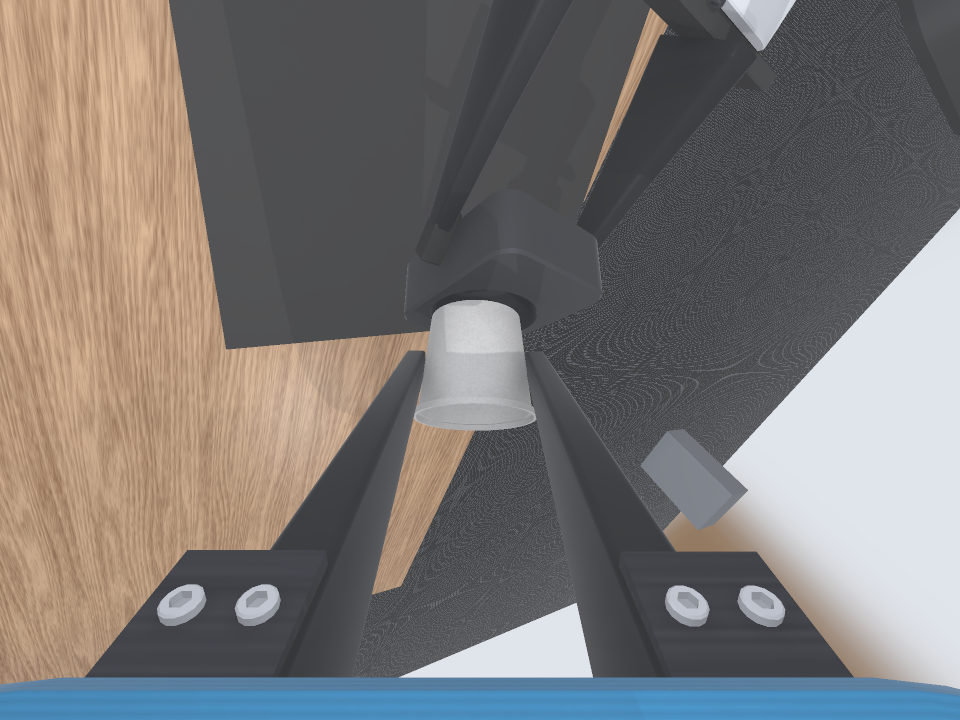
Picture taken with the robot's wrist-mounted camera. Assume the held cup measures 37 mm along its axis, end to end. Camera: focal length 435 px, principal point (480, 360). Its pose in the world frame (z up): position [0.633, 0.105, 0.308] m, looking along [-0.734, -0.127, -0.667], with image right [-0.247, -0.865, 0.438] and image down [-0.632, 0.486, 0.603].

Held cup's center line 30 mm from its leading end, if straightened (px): (475, 398)
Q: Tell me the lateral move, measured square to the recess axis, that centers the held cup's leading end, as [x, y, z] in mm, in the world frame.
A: [-0.4, -2.7, 1.5]
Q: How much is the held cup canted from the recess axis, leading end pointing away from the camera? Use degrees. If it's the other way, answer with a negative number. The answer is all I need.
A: 0.0
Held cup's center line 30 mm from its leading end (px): (475, 398)
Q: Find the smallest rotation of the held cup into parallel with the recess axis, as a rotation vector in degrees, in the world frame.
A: [0, 0, 0]
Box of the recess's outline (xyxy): [430, 289, 537, 337]
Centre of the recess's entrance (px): (484, 316)
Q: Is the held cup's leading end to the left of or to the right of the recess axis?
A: Left
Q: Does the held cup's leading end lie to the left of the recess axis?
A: Yes
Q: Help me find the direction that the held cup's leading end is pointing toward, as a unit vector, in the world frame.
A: [0.34, -0.50, -0.79]
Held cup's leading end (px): (475, 320)
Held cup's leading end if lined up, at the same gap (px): (484, 320)
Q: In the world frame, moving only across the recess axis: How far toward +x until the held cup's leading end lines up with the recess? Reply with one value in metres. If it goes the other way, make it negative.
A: -0.0004
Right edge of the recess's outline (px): (537, 316)
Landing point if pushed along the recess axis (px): (475, 316)
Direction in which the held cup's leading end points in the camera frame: [0.00, -0.94, 0.35]
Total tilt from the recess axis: 0.1°
